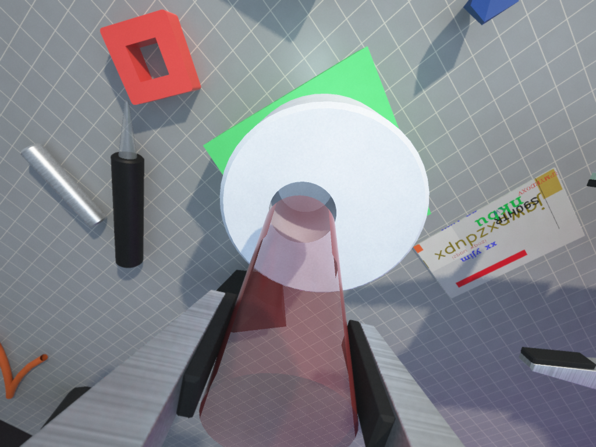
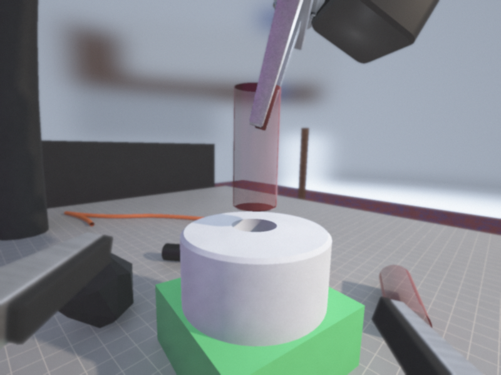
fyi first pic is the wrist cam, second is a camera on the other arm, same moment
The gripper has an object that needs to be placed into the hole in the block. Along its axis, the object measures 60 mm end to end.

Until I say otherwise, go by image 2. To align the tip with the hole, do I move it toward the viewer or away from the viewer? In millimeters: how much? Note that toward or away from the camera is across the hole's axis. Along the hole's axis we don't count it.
0 mm
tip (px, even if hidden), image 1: (299, 226)
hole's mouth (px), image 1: (302, 213)
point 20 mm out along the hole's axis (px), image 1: (299, 243)
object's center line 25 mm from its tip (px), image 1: (294, 273)
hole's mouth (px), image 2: (254, 224)
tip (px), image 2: (254, 206)
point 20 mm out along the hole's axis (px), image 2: (255, 187)
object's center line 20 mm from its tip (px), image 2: (255, 169)
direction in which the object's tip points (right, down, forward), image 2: [-0.02, 0.99, 0.17]
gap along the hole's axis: 10 mm
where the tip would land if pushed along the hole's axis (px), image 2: (254, 224)
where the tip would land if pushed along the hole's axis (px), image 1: (301, 213)
